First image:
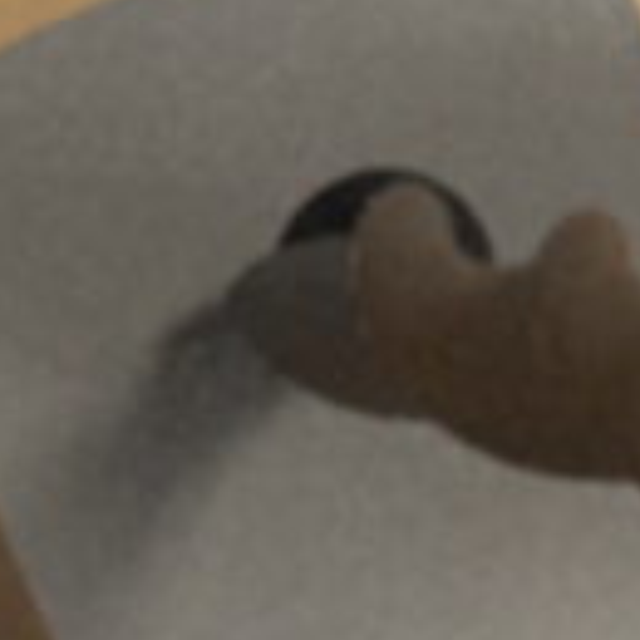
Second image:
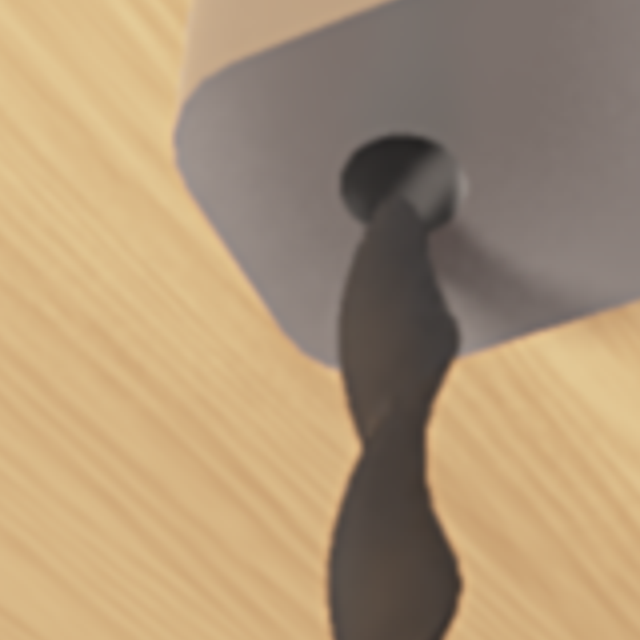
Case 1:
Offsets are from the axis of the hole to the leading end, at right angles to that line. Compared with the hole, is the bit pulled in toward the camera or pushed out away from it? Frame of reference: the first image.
Pulled in
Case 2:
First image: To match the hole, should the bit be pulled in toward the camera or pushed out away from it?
Pushed out
